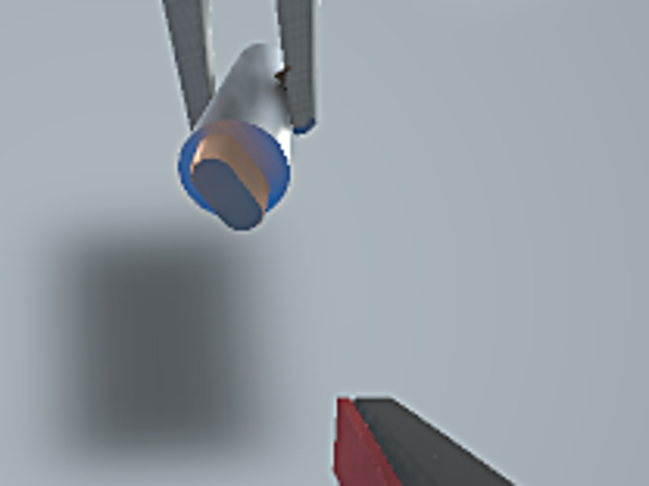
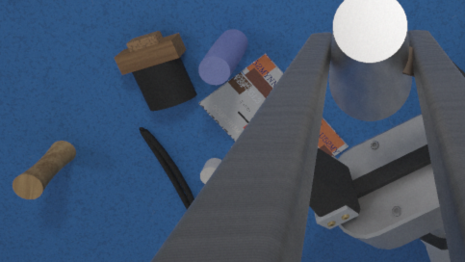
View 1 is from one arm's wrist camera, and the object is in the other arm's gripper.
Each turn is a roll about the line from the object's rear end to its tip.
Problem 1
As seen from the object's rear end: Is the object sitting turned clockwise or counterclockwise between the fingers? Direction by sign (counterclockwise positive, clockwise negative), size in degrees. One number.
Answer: -17
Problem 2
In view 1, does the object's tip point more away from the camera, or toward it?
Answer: toward
